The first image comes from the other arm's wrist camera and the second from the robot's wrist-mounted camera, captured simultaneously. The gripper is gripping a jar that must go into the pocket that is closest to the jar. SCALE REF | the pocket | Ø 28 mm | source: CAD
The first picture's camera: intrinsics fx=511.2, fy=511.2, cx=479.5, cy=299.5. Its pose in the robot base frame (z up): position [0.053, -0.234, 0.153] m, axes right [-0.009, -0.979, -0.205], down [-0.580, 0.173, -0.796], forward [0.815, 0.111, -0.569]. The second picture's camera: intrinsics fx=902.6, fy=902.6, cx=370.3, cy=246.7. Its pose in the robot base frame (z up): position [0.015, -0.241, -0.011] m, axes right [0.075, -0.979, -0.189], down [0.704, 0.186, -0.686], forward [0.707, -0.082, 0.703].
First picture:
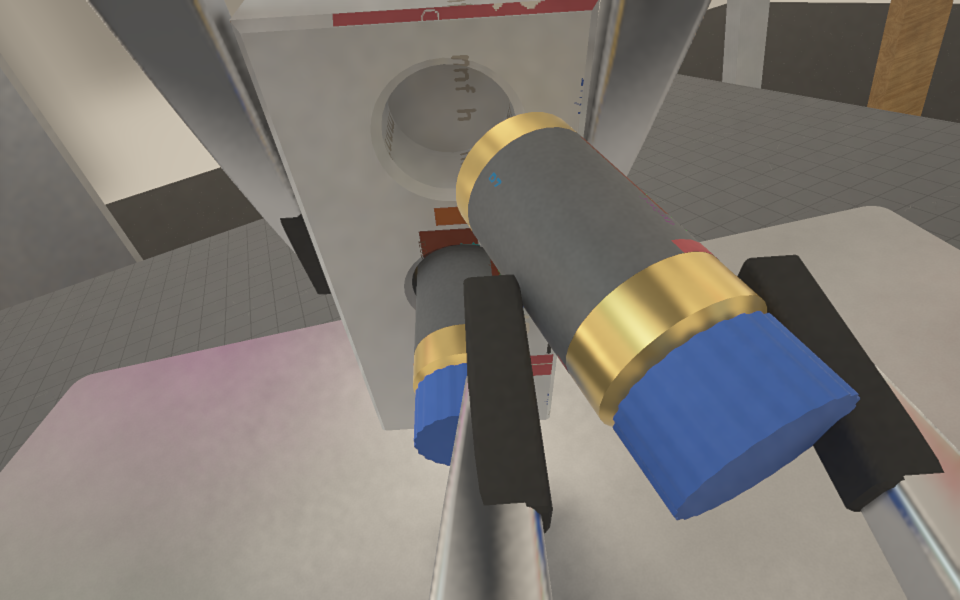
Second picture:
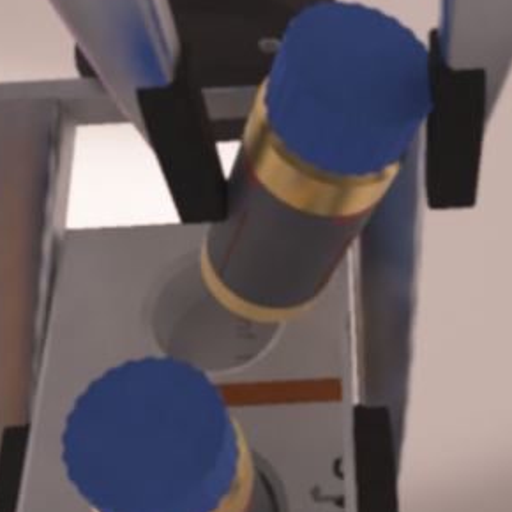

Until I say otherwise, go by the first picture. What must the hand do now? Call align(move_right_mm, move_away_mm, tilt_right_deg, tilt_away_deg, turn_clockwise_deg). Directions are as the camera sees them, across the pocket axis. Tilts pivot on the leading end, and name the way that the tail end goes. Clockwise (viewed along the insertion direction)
align(-11.8, -0.4, -21, -2, 0)
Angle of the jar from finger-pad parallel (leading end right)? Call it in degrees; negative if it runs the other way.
-21
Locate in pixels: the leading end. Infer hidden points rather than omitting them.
(513, 172)
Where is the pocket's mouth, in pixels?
(449, 137)
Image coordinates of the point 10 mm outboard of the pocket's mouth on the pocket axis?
(450, 164)
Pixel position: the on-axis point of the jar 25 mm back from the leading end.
(586, 255)
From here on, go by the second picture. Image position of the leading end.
(261, 269)
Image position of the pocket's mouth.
(215, 307)
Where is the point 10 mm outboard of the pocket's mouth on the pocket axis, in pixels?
(206, 284)
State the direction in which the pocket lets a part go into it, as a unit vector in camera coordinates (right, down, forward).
[0.03, 0.54, 0.84]
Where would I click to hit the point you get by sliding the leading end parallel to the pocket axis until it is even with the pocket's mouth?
(270, 304)
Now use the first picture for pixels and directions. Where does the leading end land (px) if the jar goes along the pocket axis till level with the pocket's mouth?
(507, 132)
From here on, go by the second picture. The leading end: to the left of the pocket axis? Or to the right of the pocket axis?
right
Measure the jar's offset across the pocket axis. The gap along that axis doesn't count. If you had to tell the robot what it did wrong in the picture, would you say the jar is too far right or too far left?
I'd say it's too far right.
